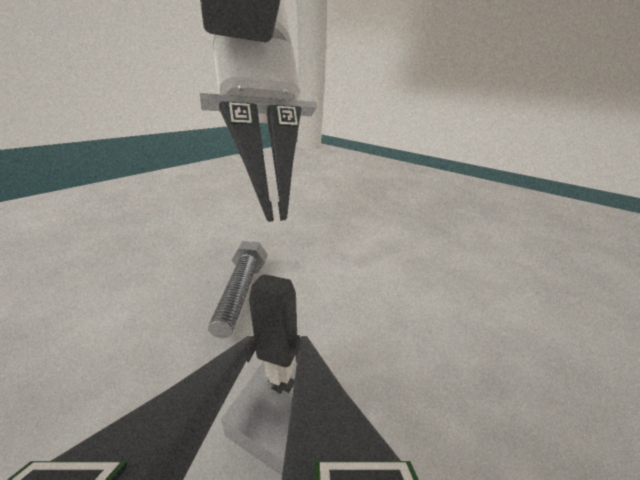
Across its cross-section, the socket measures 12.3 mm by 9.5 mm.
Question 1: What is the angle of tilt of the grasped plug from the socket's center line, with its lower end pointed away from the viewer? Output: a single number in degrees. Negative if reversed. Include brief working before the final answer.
If it were straight, the grasped plug would be seen about 31° from end-on
It's seen about 37° from end-on
Its tail end leans 37 - 31 = 6° away from the viewer, so its lower end points toward the viewer
So: -6
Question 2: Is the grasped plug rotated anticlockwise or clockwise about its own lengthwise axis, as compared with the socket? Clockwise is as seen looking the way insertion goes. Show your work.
Across its lower end, its midline runs from [268, 370] to [290, 377]
Matched to the socket, that would run from [269, 369] to [289, 379]
So it's rolled about 7° anticlockwise
So: Anticlockwise
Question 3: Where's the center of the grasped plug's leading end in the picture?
[279, 374]
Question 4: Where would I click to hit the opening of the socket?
[282, 381]
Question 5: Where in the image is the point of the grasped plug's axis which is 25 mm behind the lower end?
[276, 337]
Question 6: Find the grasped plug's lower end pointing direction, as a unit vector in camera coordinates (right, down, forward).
[0.00, 0.89, 0.45]
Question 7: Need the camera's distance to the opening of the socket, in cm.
15.1 cm
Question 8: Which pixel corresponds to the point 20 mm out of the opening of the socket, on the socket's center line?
[282, 356]
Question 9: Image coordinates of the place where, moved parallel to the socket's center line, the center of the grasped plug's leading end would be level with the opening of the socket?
[279, 380]
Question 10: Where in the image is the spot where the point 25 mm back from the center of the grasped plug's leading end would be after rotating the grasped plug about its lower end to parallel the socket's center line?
[279, 342]
